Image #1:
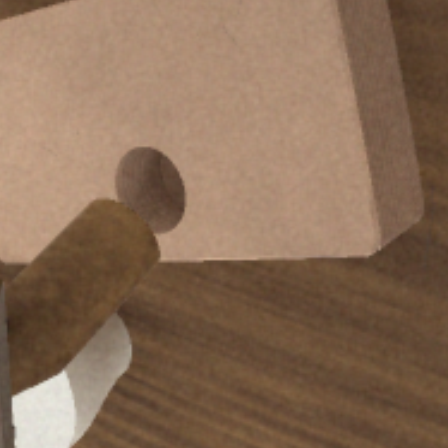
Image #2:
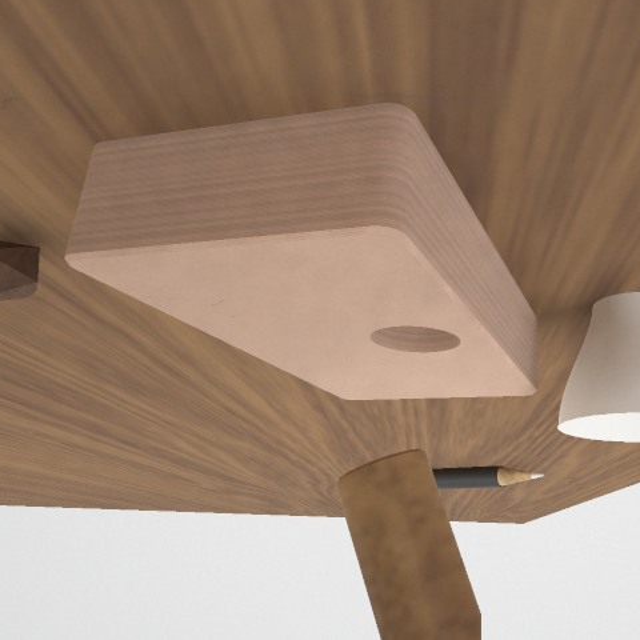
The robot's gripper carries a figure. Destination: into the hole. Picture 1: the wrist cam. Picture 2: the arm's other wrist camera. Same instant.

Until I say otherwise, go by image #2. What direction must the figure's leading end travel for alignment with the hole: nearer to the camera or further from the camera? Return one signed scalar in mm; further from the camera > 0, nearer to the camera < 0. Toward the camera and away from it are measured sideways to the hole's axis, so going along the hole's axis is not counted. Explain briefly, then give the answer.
Image #2: leading end at (380,465), hole at (415,340)
Image #1: leading end at (124,232), hole at (149,190)
Let g be the gap along the axis, d the offset away from image #2's camera, and s the offset to the right in image #2
s ≈ -4.3 mm
In image #2 it looks 19.5 mm out along the axis: 0.96 g + 0.28 d = 19.5
In image #1 it looks 4.6 mm across the axis (down is positive): -0.57 d + 0.82 s = 4.6
Solving: g = 24.5 mm, d = -14.3 mm
So: 14.3
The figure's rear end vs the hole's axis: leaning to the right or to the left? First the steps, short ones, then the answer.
Leading end at (380,465)
20 mm back along its center line: (422,598)
If it were straight, that would be at (369,608)
The difference has a component of 52.9 px to the right
At about 6.98 px/mm, that's 52.9 / 6.98 = 7.6 mm
Its rear end leans asin(7.6 / 20) = 22° that way, so its leading end points to the left
So: right
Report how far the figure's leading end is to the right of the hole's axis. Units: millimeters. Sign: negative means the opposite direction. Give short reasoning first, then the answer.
Leading end at (380,465), hole at (415,340)
Gap along the axis ≈ 24.5 mm
Pushed straight in, it lands at (392,314)
Its miss has a component of 24.6 px to the left
Scale that way ≈ 5.71 px/mm
Offset = 24.6 / 5.71 = 4.3 mm
So: -4.3
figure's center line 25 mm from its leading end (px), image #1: (23,340)
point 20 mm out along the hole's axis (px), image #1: (76,220)
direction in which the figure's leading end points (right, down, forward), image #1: [0.58, -0.59, 0.56]
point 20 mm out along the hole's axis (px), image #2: (408,449)
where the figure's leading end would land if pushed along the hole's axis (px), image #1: (213,192)
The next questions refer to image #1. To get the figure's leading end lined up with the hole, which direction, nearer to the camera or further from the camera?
further
